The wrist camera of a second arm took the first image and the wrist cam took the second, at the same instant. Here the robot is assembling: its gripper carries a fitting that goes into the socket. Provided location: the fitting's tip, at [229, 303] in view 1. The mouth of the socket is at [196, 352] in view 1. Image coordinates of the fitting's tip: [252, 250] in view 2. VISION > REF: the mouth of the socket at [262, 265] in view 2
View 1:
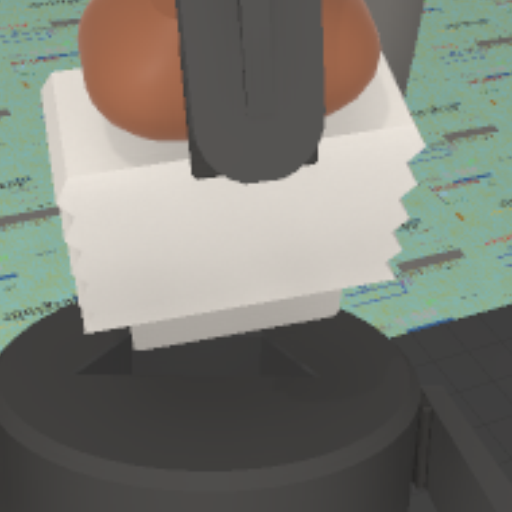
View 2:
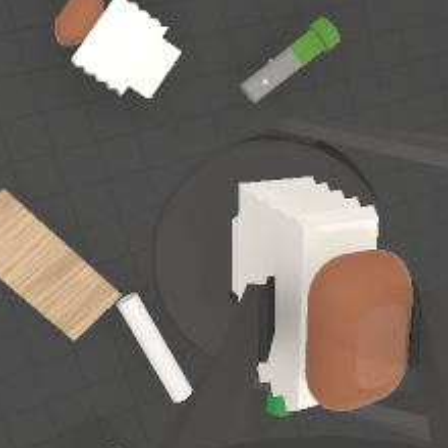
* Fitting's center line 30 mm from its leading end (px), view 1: [228, 190]
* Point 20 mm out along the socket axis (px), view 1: [197, 245]
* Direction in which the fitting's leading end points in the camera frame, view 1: [0.01, 0.60, 0.80]
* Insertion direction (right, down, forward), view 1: [-0.02, 0.93, 0.36]
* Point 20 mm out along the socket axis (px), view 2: [254, 281]
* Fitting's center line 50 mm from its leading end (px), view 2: [340, 316]
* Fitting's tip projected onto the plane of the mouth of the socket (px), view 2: [255, 245]
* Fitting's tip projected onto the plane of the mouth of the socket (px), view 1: [228, 345]
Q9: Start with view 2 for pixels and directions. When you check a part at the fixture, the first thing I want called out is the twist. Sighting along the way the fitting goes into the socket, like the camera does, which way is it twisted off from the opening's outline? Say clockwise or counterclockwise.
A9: counterclockwise
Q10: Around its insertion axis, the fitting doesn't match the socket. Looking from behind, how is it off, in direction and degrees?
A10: Counter-clockwise by 11°
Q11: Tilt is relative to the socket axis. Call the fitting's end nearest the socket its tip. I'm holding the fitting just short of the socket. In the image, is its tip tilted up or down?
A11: Up
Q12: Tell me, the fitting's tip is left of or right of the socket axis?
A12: Left
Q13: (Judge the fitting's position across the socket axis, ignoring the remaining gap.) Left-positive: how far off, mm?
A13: 1.7 mm
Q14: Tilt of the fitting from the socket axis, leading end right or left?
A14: Left
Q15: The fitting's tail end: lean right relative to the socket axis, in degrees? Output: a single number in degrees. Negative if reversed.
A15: +31
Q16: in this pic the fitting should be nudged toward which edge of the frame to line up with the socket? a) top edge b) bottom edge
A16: b
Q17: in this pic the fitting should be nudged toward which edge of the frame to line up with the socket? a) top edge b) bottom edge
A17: b
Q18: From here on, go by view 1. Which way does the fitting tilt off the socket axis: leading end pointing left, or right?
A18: Right
